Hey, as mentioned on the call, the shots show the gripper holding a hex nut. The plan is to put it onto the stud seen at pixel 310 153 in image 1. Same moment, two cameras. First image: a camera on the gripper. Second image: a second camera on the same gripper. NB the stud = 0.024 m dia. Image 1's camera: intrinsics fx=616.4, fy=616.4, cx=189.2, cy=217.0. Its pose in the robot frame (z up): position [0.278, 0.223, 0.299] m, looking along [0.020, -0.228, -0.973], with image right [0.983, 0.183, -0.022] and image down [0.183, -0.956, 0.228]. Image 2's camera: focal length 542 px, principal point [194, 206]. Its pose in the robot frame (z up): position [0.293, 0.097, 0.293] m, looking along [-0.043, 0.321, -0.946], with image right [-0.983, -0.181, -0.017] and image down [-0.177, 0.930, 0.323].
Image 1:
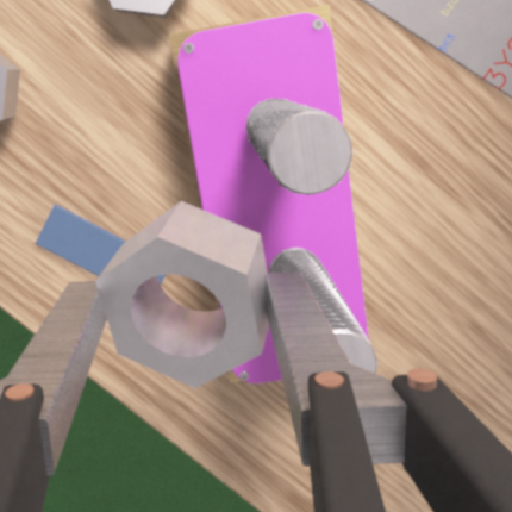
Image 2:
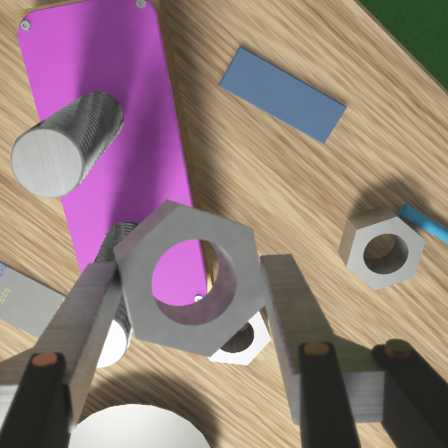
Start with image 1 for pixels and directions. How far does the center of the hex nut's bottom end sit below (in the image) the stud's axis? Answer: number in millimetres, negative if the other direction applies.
32.0

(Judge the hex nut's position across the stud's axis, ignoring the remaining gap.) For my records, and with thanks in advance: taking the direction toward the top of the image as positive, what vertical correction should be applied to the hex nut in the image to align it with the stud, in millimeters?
+32.0 mm

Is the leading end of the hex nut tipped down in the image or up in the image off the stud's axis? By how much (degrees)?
up, 13.1°

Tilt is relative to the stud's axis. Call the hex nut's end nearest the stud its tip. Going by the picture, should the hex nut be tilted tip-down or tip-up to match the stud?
tip-down

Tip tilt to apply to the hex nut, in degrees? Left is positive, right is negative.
+13.6°

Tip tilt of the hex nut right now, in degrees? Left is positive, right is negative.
-13.6°

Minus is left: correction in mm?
30.6 mm
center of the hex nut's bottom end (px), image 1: [198, 274]
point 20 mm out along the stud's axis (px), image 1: [324, 164]
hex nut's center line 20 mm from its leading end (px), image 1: [178, 316]
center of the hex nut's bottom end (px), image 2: [180, 267]
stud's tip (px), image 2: [94, 340]
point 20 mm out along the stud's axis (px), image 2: [82, 376]
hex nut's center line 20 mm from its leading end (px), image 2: [194, 282]
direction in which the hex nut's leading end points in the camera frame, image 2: [-0.22, -0.09, 0.97]
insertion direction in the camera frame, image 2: [0.02, -0.32, 0.95]
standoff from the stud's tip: 8.2 mm
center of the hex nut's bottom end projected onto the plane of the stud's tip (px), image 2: [181, 257]
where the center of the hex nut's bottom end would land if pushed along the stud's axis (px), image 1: [198, 265]

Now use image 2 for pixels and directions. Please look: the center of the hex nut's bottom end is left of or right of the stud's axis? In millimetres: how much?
right, 21.9 mm
